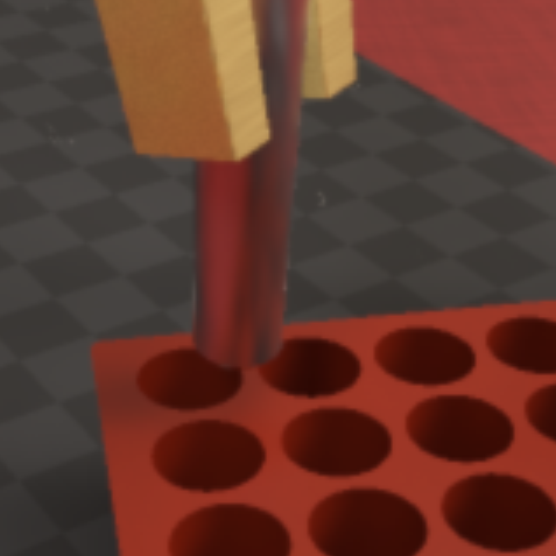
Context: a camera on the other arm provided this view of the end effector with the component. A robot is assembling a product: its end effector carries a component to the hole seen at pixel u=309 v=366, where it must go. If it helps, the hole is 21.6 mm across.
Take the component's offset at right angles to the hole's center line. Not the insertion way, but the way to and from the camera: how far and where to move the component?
10.5 mm farther from the camera

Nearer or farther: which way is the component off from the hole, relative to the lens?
Nearer

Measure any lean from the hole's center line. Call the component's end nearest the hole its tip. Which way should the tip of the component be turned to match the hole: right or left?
Right

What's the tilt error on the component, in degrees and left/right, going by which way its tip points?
3° left

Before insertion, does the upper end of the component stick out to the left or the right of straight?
right

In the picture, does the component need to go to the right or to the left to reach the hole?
It needs to go to the right.

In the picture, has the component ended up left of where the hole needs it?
Yes

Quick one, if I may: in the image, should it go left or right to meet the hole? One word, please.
right
